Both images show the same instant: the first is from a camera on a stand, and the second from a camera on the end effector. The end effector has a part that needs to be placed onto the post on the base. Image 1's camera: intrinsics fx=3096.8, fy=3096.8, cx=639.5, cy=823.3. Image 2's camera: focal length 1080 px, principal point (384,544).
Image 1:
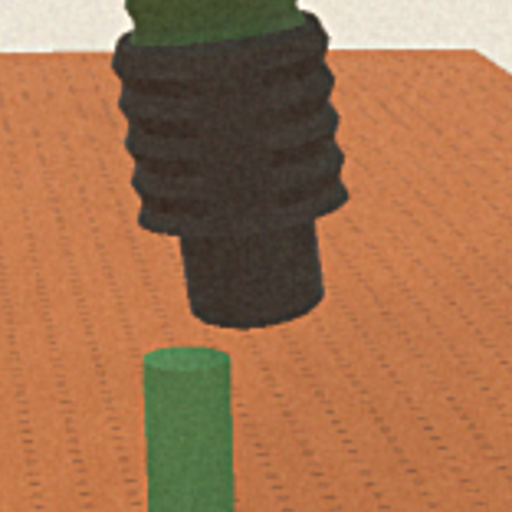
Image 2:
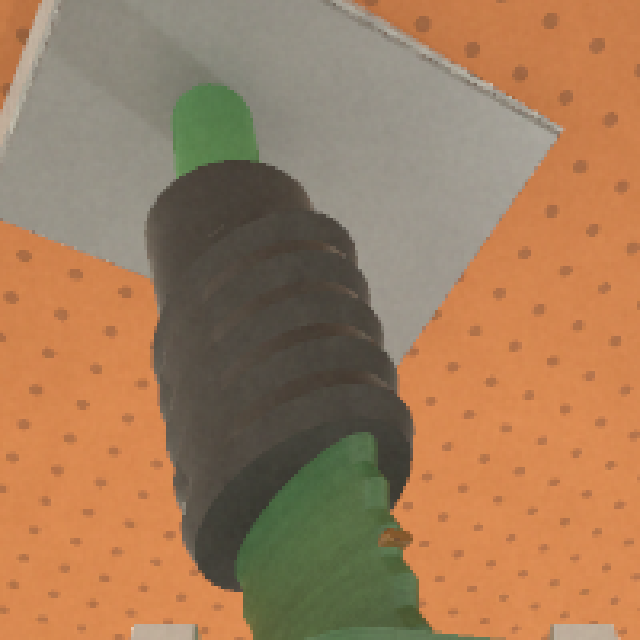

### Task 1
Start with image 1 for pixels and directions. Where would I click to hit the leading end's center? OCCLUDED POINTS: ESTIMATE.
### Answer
(257,300)

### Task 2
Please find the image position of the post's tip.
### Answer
(186,357)

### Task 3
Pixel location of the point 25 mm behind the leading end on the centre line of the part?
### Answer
(238,172)

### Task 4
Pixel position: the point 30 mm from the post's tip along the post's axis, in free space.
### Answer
(180,195)

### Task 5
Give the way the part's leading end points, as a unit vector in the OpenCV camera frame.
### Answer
[0.07, 0.82, 0.56]

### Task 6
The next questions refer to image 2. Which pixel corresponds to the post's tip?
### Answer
(234,289)

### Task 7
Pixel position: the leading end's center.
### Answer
(231,231)

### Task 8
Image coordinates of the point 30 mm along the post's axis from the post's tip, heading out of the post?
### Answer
(250,406)

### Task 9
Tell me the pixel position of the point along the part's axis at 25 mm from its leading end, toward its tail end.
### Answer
(262,355)

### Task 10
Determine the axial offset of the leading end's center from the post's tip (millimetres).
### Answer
8.6

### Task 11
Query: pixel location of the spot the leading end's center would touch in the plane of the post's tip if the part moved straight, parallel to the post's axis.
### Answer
(227,202)

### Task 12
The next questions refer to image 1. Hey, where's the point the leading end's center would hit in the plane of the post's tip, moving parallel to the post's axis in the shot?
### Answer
(258,345)

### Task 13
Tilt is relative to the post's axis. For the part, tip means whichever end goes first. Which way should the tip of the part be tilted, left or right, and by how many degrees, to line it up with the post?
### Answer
Left, 6 degrees

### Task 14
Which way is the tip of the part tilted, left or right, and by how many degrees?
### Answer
Right, 6 degrees

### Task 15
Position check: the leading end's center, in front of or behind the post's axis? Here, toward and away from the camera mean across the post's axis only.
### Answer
Behind

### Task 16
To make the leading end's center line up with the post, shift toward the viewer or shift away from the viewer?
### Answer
Toward

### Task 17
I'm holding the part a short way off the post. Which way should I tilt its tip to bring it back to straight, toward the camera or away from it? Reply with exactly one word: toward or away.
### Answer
toward

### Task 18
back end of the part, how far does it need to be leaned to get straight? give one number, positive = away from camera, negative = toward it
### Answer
+9°

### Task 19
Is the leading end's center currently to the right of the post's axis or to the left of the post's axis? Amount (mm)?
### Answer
13.3 mm right

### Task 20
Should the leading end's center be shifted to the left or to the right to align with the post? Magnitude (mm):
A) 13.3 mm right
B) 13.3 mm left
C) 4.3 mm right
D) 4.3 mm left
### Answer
B
